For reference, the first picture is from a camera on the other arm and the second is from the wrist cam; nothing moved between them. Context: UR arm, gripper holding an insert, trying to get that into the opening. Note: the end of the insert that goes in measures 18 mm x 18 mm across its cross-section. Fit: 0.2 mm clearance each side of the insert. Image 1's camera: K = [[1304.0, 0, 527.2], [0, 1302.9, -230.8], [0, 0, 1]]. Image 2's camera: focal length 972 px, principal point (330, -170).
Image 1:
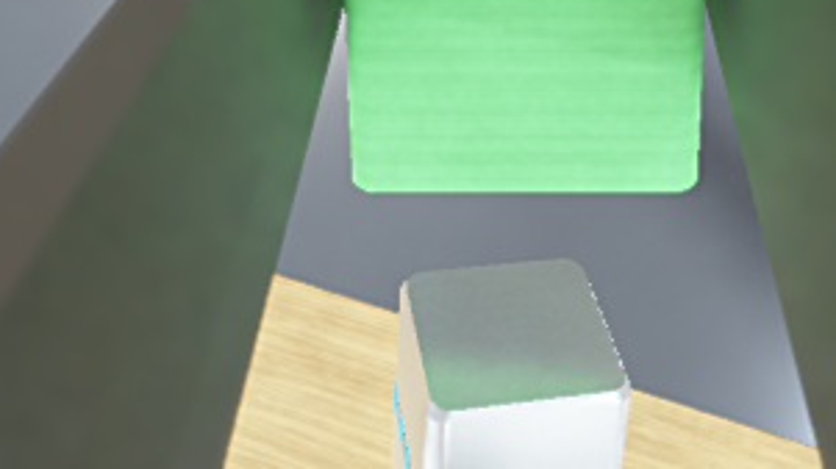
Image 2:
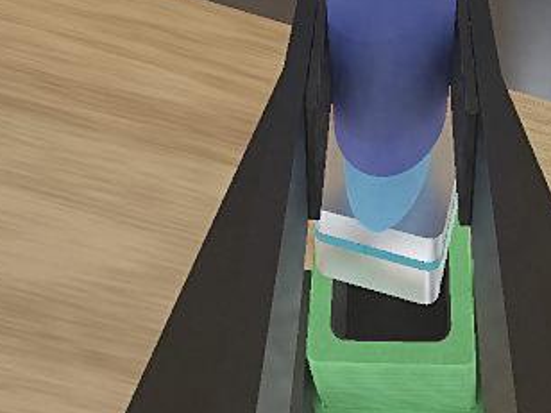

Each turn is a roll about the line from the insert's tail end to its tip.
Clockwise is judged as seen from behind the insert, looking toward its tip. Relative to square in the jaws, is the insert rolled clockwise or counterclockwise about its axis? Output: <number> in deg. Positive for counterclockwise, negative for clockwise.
-13
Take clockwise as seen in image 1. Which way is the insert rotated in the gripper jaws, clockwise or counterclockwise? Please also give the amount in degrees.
Counterclockwise, 13°
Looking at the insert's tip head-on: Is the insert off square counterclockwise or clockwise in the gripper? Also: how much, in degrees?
Counterclockwise, 13°
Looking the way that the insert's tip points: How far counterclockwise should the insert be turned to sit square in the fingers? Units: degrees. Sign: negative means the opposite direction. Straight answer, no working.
13
